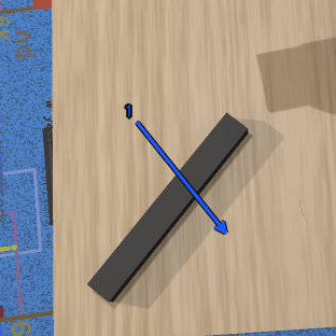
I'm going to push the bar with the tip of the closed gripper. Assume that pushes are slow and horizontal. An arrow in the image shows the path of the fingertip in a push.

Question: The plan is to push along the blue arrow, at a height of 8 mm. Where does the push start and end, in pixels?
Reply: From [137, 123] to [224, 231]

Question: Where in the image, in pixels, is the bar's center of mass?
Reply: [170, 206]

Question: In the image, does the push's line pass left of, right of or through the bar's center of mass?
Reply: Right of it

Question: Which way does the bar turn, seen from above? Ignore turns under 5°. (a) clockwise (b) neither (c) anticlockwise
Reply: a
